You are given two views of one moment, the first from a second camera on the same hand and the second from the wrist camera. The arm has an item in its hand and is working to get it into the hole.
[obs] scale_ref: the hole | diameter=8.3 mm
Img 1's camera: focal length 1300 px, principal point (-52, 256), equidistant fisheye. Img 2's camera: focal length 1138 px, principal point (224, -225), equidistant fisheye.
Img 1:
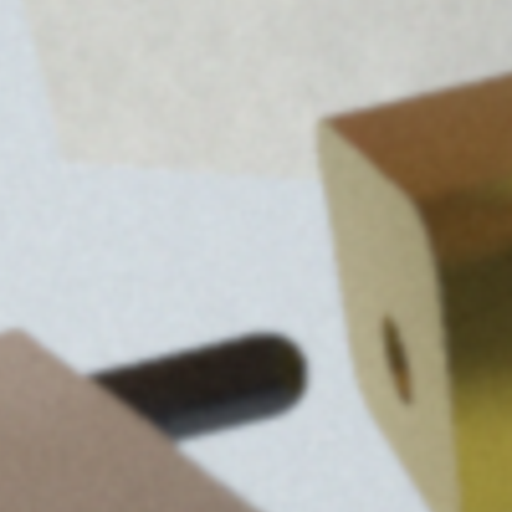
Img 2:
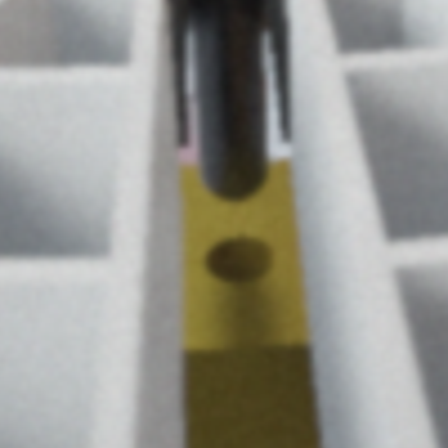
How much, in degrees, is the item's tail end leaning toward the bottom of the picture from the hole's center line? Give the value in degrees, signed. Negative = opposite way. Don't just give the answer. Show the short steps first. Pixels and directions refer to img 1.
Leading end at (308, 364)
10 mm back along its center line: (198, 391)
If it were straight, that would be at (198, 392)
The difference has a component of 0.4 px toward the top of the picture
At about 11.49 px/mm, that's 0.4 / 11.49 = 0.0 mm
Its tail end leans asin(0.0 / 10) = 0° that way
So: 0
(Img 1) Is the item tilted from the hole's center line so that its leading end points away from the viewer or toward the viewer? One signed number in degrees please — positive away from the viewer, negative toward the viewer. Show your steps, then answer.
If it were straight, the item would be seen about 81° from end-on
It's seen about 79° from end-on
Its tail end leans 81 - 79 = 2° toward the viewer, so its leading end points away from the viewer
So: 2
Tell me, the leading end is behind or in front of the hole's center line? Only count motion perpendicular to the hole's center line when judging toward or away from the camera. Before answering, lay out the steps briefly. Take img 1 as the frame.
Img 1: leading end at (308, 364), hole at (396, 359)
Img 2: leading end at (235, 194), hole at (239, 259)
Let g be the gap along the axis, d the offset away from img 1's camera, and s the offset downward in img 1
s ≈ -1.6 mm
In img 1 it looks 7.7 mm out along the axis: 0.97 g + 0.23 d = 7.7
In img 2 it looks 0.1 mm across the axis (right is positive): -0.47 d - 0.88 s = 0.1
Solving: g = 7.3 mm, d = 2.8 mm
So: behind
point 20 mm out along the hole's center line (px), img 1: (173, 418)
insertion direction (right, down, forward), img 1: [0.97, -0.24, -0.09]
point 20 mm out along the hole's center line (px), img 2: (229, 120)
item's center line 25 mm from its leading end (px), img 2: (226, 9)
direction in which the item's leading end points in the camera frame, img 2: [0.04, 0.94, 0.34]
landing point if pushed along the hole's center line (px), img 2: (239, 240)
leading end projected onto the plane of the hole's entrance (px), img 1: (385, 343)
